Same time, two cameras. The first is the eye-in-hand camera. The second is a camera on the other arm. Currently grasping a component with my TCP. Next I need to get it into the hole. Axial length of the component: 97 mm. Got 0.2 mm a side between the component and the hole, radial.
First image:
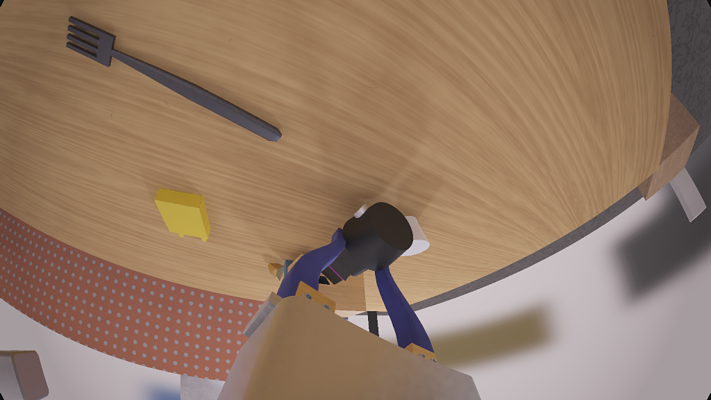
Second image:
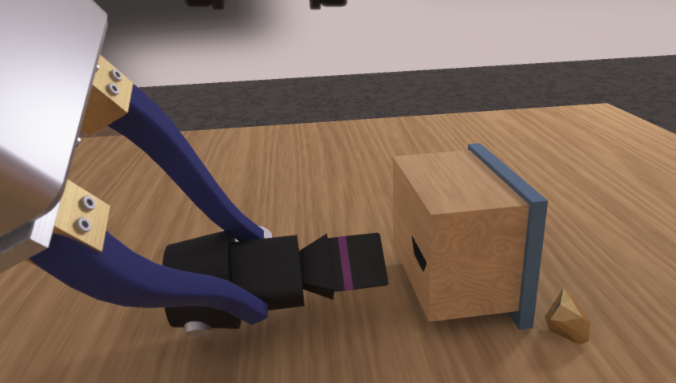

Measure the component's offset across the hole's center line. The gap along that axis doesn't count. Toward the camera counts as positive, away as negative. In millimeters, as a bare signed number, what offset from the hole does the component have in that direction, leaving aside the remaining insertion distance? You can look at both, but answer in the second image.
-2.9
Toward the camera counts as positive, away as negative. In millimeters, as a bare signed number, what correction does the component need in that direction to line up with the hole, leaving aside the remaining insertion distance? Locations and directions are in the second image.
2.9
